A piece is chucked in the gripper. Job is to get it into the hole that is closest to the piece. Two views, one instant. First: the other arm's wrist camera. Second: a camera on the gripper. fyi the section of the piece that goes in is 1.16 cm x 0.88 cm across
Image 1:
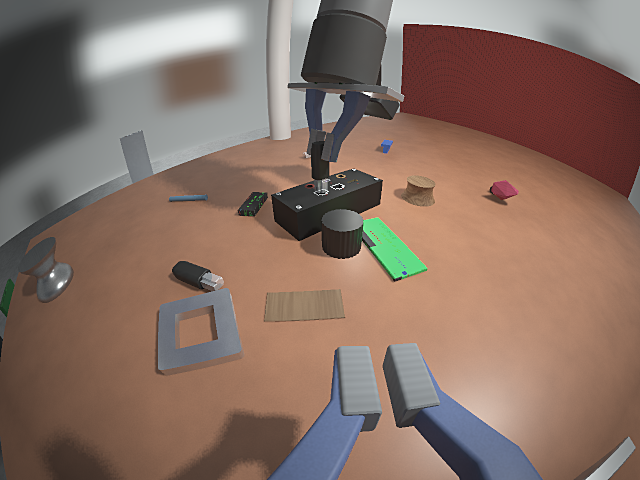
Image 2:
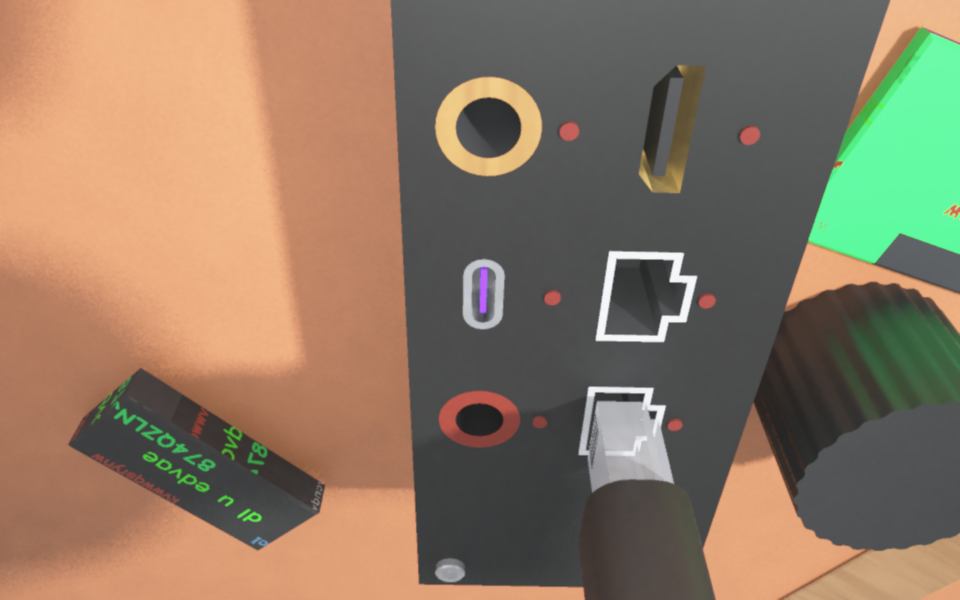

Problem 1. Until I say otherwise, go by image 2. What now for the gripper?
It's lined up and straight, so slide it straight in.
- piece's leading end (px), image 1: [320, 190]
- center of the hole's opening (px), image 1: [321, 192]
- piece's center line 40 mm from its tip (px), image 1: [320, 152]
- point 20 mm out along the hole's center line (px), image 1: [320, 173]
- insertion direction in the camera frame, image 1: [0.02, 0.80, 0.59]
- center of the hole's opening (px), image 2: [614, 422]
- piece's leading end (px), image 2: [615, 429]
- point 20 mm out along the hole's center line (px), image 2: [636, 546]
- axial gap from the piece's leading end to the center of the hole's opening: 1.4 mm
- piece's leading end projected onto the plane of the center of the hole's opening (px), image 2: [614, 422]
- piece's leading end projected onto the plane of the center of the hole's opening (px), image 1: [321, 192]
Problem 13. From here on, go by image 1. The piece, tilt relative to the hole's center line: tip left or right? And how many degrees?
0°
